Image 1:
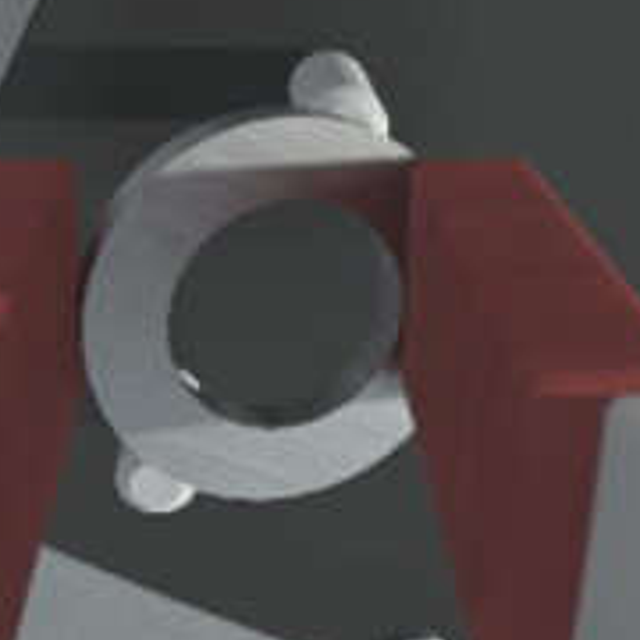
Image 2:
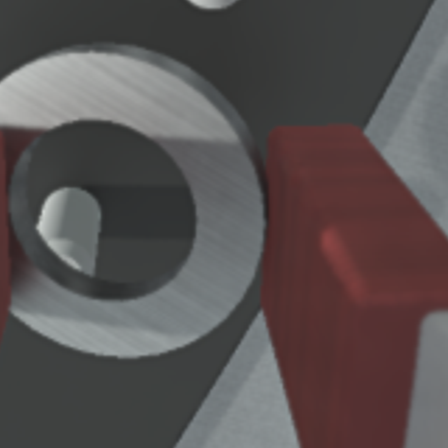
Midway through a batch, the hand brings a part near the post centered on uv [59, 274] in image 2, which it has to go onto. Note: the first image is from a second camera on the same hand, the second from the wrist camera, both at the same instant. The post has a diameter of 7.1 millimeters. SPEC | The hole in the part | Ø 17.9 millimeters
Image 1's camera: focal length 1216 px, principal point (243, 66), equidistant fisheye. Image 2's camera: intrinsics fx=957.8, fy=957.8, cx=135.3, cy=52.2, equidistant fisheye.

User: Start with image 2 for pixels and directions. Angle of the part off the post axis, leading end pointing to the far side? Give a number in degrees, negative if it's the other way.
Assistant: -4

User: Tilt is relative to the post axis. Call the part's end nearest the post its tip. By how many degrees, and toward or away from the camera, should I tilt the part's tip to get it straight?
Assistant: 4 degrees, away from the camera.

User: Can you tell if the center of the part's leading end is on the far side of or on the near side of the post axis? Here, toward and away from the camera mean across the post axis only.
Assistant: Near side

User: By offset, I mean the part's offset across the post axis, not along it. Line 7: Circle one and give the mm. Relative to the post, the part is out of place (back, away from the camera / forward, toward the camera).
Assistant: Forward, toward the camera, 11.9 mm

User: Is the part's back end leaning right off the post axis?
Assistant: No

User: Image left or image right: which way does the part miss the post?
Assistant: Image right

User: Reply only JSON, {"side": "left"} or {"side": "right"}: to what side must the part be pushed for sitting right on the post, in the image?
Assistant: {"side": "left"}
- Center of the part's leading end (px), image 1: (271, 299)
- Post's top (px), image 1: (345, 134)
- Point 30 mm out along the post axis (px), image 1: (394, 268)
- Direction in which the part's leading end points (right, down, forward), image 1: [-0.27, -0.16, 0.95]
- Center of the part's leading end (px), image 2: (113, 197)
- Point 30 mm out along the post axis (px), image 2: (28, 434)
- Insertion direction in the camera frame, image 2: [0.01, -0.20, 0.98]
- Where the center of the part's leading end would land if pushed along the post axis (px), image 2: (115, 175)
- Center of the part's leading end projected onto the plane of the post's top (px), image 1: (268, 268)
